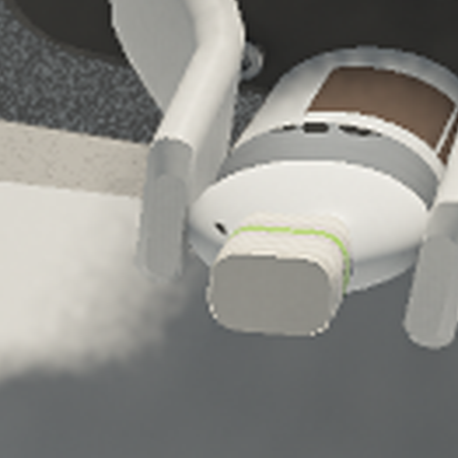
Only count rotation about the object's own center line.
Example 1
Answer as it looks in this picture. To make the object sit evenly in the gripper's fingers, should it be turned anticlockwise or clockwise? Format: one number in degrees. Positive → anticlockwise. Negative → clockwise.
-9
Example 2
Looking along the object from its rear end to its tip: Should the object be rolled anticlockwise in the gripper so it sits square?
Yes
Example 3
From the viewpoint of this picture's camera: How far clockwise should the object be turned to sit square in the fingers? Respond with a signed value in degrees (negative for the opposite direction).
9
